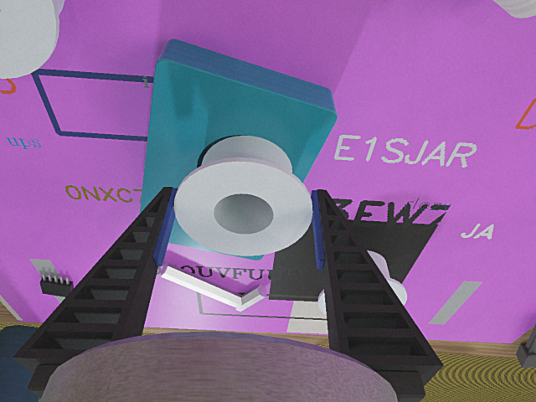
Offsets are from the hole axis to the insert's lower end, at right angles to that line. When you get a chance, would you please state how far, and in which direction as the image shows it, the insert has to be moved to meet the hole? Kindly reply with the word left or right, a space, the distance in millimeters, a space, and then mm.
left 1.8 mm
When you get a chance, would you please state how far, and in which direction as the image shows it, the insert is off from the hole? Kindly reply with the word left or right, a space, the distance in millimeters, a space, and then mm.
right 1.8 mm
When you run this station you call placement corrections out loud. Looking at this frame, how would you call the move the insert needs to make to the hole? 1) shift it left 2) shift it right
1
